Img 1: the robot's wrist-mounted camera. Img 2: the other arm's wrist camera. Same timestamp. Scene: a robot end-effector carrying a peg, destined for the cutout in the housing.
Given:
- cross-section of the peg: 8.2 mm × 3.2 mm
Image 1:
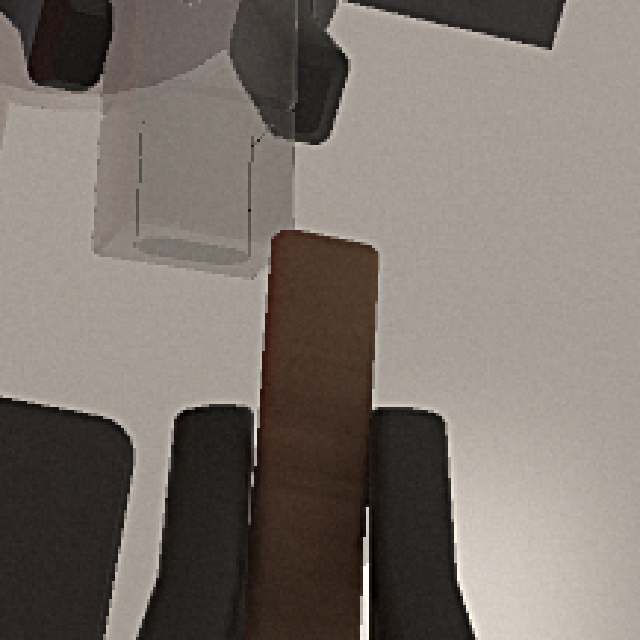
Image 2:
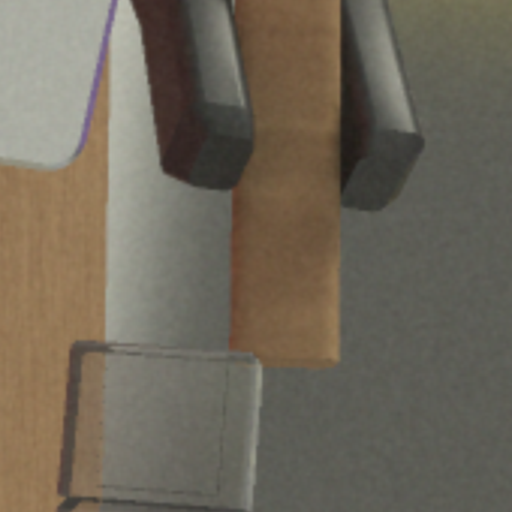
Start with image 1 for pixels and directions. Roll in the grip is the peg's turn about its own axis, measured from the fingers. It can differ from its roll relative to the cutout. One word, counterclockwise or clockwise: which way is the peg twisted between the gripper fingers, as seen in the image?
clockwise
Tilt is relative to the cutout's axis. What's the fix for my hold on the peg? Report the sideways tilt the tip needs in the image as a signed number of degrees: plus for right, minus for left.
-3°
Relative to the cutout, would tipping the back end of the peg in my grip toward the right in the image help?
Yes
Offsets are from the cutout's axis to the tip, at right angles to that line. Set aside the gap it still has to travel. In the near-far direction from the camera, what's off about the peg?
It's too near the camera.
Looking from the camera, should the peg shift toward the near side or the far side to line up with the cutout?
Far side
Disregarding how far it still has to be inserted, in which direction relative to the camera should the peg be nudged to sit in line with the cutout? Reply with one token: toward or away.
away
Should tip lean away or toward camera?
toward
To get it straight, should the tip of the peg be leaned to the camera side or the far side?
Lean it 4° to the camera side.
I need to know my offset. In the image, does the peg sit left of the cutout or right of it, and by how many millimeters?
Right of it, 10.0 mm
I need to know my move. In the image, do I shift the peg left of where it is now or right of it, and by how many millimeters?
Left of it, 10.0 mm
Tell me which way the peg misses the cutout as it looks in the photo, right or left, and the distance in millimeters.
Right, 10.0 millimeters
